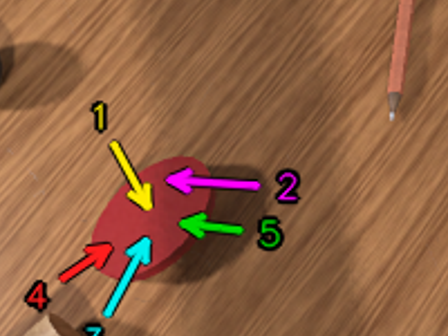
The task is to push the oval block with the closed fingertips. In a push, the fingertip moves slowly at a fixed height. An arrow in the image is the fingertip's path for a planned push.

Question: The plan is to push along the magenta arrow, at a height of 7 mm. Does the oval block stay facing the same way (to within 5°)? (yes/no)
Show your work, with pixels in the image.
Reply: The push goes from (256, 185) to (170, 179).
In the image, it goes mostly left.
The center of mass is at (155, 219).
The push's line passes above the center of mass.
Pushing left, above the center of mass, turns it counterclockwise.
Answer: no
